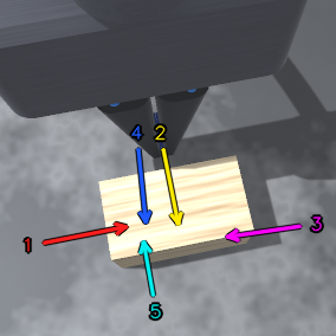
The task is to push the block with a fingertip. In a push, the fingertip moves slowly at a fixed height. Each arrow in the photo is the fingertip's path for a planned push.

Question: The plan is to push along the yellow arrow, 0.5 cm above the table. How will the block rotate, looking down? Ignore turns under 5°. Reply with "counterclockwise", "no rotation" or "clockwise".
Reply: no rotation
